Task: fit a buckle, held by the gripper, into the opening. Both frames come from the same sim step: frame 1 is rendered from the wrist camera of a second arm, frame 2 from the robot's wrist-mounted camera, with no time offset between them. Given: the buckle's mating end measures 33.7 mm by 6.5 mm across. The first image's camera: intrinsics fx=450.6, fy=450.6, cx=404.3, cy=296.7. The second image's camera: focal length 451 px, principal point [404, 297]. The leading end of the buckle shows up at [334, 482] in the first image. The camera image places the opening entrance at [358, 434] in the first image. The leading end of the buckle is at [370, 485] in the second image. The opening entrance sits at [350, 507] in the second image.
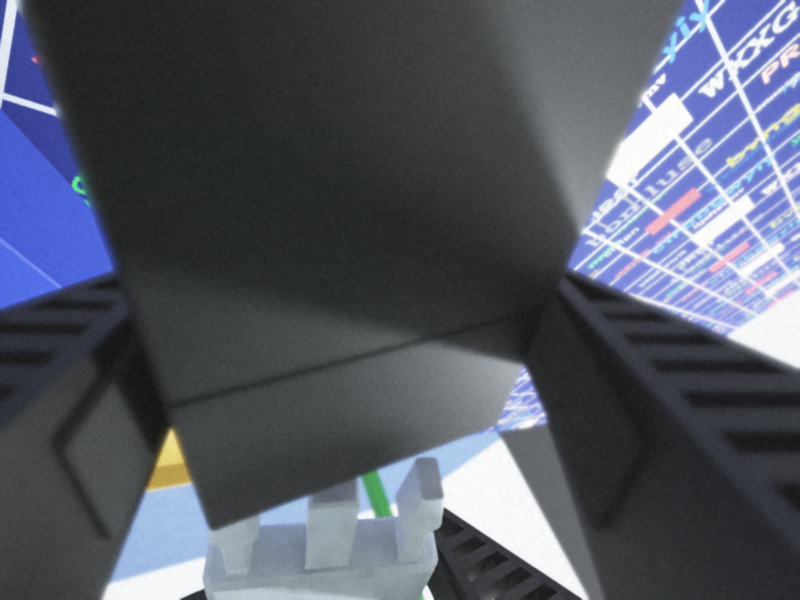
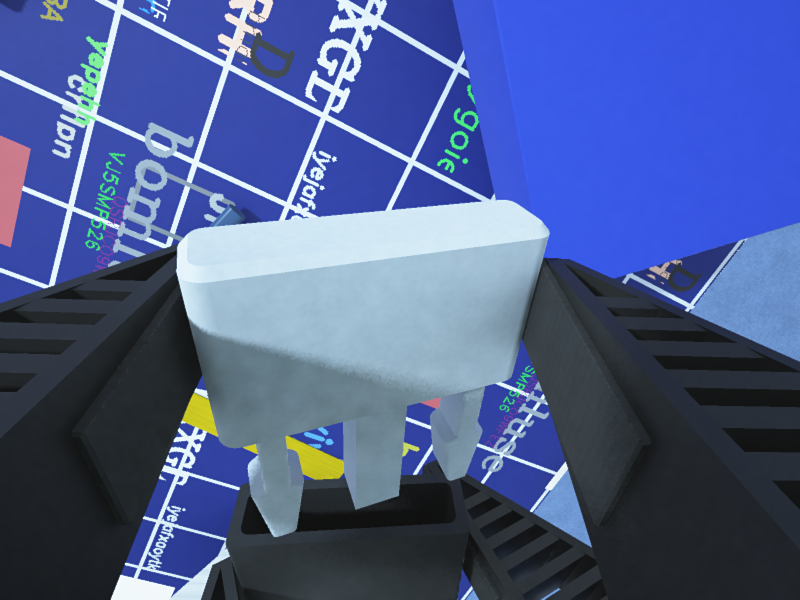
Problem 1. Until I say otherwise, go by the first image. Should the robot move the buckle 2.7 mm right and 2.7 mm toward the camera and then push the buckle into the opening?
Not yet. That move goes the wrong way. Swing the buckle's rear end 2° right, pivoting on its leading end. Turn it 17° clockwise, as seen from its rear end. Shift the buckle 2.7 mm right and 2.7 mm away from the camera. Then slide it straight in.
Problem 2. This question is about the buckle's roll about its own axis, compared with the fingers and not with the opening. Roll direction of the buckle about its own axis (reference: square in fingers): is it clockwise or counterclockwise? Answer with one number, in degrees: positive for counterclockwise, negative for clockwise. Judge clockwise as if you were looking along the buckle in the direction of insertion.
20
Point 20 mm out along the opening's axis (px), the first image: [351, 504]
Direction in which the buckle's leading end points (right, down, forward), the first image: [0.16, -0.77, -0.62]
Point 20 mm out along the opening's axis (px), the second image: [343, 425]
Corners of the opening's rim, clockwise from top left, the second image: [249, 492], [450, 481], [457, 522], [238, 535]
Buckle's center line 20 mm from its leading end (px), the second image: [374, 393]
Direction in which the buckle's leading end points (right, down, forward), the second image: [-0.06, 0.83, 0.55]
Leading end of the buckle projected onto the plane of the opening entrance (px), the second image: [371, 513]
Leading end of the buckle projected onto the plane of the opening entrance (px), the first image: [336, 452]
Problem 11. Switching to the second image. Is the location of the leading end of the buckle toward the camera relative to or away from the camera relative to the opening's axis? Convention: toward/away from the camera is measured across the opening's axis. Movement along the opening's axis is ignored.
Toward
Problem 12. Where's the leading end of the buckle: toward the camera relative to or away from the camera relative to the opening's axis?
Toward
